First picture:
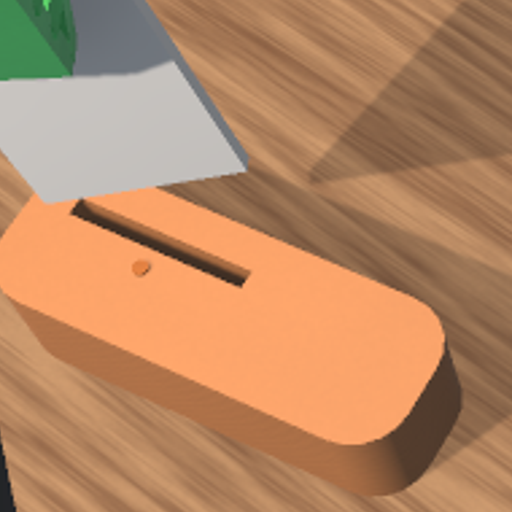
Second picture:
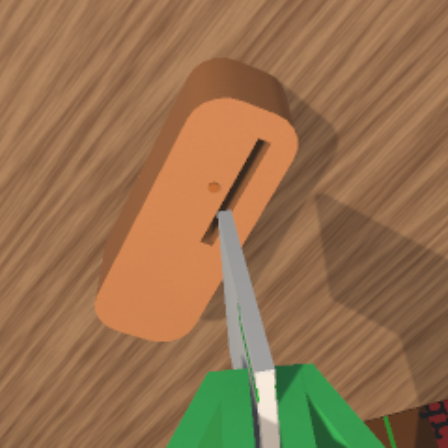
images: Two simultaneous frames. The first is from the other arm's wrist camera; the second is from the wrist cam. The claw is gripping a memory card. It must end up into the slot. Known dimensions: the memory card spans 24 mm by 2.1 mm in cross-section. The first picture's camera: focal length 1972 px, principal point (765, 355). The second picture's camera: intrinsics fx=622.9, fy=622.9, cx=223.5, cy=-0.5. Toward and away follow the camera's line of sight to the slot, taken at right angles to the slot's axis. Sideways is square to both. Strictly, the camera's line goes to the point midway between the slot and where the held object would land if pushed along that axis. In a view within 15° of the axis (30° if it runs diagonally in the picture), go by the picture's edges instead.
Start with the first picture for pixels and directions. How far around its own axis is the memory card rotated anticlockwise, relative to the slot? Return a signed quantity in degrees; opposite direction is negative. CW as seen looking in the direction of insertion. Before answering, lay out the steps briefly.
Across its leading end, its midline runs from (47, 197) to (248, 165)
Matched to the slot, that would run from (67, 156) to (231, 208)
So it's rolled about 29° anticlockwise
Final answer: 29
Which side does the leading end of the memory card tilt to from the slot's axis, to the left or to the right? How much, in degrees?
Right, 6°
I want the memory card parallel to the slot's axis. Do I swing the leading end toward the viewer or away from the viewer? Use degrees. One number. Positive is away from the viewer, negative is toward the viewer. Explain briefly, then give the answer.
If it were straight, the memory card would be seen about 37° from end-on
It's seen about 47° from end-on
Its tail end leans 47 - 37 = 10° away from the viewer, so its leading end points toward the viewer
Final answer: 10
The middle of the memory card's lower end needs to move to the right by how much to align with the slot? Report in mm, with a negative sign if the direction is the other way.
-2.0
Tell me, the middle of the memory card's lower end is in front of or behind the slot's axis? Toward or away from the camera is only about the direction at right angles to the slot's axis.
In front
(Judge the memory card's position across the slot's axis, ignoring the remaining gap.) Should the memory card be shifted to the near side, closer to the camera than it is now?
No
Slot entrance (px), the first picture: (159, 242)
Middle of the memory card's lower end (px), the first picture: (147, 181)
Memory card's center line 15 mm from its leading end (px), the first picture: (84, 96)
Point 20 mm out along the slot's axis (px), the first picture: (109, 150)
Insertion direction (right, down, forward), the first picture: [0.01, 0.46, 0.89]
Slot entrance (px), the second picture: (234, 194)
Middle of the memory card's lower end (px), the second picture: (229, 280)
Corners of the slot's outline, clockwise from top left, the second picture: (258, 138), (271, 143), (212, 246), (200, 242)
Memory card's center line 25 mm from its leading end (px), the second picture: (260, 414)
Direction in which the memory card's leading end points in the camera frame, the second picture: [-0.13, -0.19, 0.97]
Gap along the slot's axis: 16.1 mm
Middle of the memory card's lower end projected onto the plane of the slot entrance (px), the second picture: (225, 209)
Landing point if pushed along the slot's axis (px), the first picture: (186, 254)
